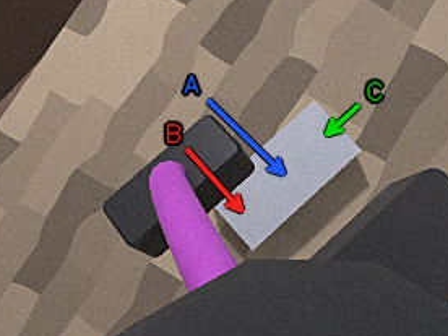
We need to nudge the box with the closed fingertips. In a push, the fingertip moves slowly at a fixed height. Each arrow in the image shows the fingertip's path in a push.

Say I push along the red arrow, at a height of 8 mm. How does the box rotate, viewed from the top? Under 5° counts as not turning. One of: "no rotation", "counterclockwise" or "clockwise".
counterclockwise
